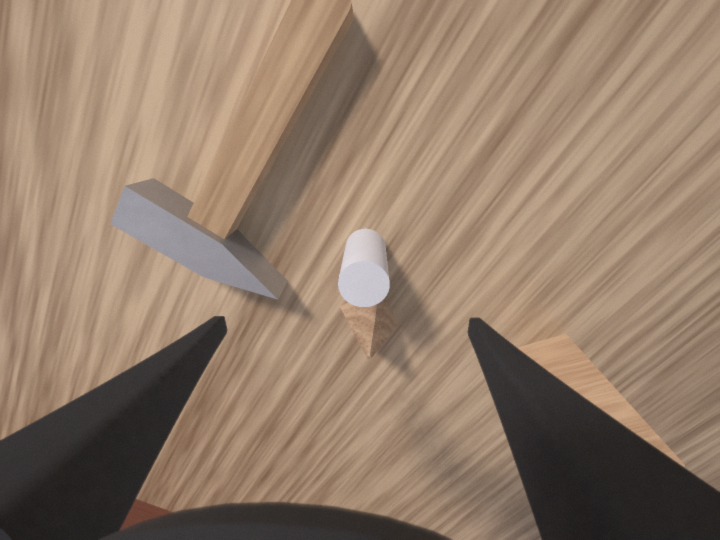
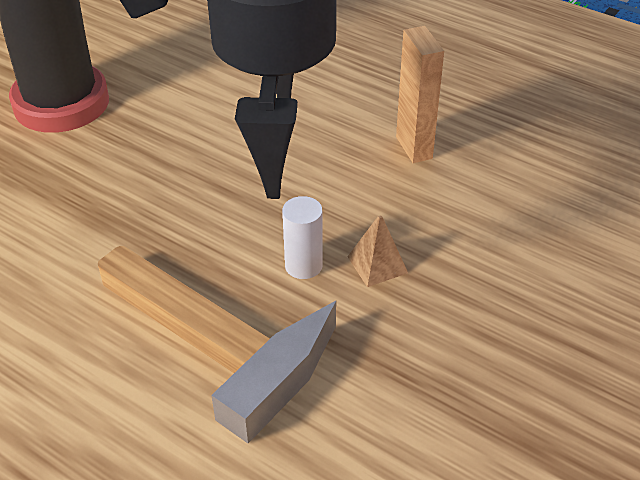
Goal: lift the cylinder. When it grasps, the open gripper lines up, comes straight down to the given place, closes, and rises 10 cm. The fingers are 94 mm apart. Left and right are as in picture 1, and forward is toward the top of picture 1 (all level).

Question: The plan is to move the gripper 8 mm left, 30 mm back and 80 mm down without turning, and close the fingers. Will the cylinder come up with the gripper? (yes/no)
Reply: no

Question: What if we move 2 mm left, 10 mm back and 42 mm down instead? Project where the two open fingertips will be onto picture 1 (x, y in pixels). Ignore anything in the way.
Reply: (258, 295) and (440, 296)

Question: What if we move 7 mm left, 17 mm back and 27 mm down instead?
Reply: (239, 320) and (433, 322)

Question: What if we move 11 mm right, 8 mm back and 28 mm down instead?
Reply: (274, 304) and (473, 305)

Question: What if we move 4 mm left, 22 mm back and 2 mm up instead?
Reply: (224, 370) and (452, 373)
